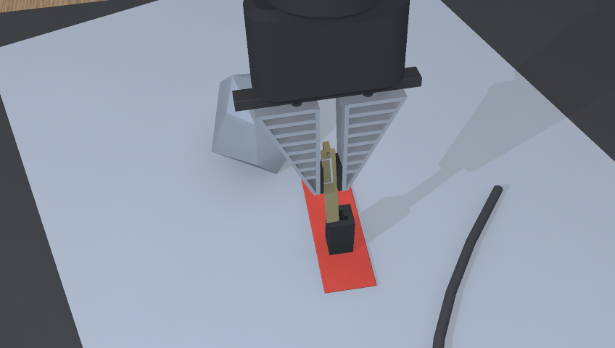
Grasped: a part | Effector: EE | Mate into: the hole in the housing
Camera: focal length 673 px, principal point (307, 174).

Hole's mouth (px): (340, 215)
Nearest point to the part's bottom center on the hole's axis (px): (340, 207)
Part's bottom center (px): (331, 217)
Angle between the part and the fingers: 9 deg
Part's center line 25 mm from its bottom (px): (329, 190)
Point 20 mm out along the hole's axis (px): (341, 194)
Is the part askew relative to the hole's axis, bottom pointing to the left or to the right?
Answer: Right
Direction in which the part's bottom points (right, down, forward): [0.07, 0.63, 0.77]
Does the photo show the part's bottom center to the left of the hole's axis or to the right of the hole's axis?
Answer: Left
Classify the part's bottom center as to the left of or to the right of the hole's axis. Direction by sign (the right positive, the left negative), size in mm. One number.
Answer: -5.2
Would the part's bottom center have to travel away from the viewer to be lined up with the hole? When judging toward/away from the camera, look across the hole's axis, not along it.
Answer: Yes
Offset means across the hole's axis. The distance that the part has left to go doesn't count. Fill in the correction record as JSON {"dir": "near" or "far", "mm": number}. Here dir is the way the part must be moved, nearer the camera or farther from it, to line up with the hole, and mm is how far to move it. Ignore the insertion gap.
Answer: {"dir": "far", "mm": 7.4}
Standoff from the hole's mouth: 7.6 mm
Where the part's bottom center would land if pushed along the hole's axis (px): (331, 224)
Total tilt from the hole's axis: 4 deg
